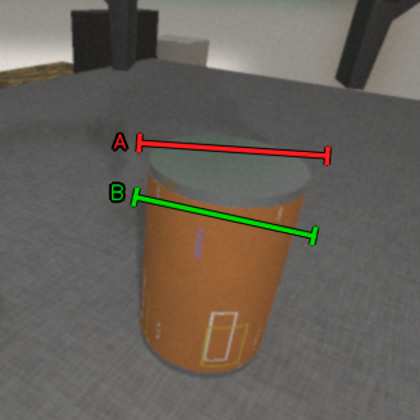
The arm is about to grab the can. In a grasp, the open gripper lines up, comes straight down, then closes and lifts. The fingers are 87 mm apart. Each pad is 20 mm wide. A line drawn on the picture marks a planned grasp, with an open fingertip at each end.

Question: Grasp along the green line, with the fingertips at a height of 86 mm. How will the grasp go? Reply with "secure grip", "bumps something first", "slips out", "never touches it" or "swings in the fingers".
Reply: secure grip
